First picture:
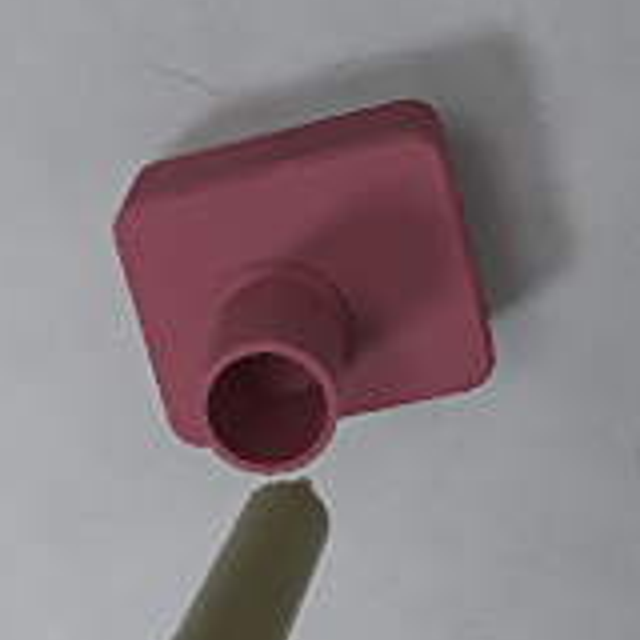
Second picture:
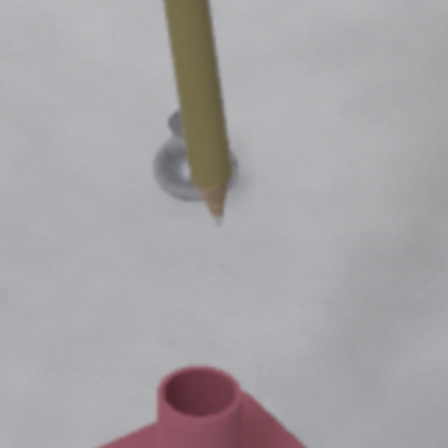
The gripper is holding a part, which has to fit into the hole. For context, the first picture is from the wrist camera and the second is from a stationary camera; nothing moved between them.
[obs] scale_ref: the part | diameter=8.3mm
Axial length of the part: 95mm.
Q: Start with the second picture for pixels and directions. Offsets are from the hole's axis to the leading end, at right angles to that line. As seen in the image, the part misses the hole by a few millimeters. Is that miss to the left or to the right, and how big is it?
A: To the right, 3.1 mm

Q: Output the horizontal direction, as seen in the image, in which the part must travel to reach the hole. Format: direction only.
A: left

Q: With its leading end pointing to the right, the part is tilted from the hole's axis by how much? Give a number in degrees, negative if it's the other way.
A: 7.9

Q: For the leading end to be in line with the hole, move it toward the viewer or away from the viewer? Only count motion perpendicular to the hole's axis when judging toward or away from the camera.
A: toward

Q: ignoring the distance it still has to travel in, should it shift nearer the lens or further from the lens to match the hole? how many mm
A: nearer the lens, 8.3 mm

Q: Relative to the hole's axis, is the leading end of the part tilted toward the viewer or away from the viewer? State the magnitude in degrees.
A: 1.2 deg toward
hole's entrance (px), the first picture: (266, 409)
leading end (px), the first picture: (306, 479)
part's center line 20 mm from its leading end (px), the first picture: (271, 554)
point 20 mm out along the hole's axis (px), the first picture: (256, 477)
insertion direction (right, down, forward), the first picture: [0.15, -0.32, 0.93]
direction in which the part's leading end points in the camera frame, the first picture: [0.27, -0.25, 0.93]
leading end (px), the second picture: (219, 226)
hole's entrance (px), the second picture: (199, 392)
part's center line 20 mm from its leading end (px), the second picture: (206, 139)
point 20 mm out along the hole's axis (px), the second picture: (201, 315)
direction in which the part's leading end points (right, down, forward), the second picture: [0.10, 0.72, 0.69]
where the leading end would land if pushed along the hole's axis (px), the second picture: (215, 366)
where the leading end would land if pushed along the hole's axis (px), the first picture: (316, 358)
